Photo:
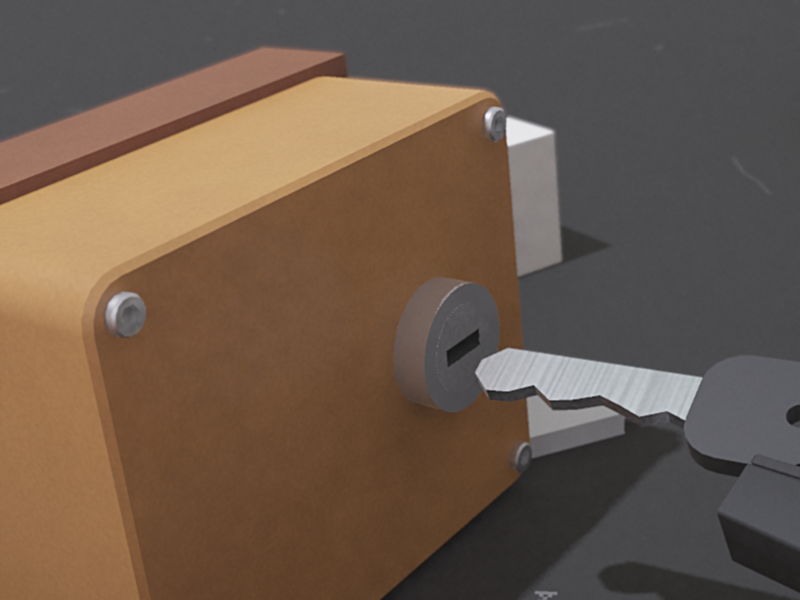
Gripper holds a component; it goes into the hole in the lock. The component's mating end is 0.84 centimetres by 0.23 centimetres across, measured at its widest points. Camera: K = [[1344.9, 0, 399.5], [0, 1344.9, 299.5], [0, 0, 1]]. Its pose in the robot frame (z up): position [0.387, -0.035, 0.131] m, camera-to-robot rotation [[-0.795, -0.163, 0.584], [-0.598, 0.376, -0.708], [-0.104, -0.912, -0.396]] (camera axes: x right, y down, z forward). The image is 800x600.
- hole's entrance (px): (463, 347)
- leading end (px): (480, 371)
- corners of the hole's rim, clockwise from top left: (445, 351), (478, 328), (480, 344), (447, 367)
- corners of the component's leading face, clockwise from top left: (482, 359), (485, 370), (479, 382), (475, 372)
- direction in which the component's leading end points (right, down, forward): [-0.85, -0.12, 0.51]
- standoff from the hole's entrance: 9.3 mm
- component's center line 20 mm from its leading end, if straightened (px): (600, 399)
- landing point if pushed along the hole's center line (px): (429, 359)
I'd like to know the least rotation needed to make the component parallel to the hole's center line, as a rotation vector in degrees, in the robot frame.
[0, 0, -6]
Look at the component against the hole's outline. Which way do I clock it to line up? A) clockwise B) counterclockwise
A
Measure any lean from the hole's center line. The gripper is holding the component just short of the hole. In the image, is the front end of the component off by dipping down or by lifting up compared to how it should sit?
down
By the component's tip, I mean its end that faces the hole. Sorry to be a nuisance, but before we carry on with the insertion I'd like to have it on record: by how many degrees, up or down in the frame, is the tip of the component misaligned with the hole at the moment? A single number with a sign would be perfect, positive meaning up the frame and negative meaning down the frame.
-3°
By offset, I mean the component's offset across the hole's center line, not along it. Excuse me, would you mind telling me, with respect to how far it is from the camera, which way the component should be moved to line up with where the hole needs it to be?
Farther from the camera
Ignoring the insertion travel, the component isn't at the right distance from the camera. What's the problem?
It's too close to the camera.
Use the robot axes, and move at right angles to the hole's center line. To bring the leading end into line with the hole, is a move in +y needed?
no
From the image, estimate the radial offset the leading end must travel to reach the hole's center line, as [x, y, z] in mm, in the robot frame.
[0.0, -8.7, -1.9]
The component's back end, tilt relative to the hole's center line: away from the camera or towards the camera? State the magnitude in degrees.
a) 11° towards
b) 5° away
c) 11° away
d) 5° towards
b
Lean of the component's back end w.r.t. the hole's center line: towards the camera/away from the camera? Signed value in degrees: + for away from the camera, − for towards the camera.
+5
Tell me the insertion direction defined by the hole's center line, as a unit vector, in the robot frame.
[1.00, 0.00, 0.00]
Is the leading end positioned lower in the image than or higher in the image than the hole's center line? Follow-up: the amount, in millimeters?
2.9 mm lower
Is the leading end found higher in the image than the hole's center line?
no
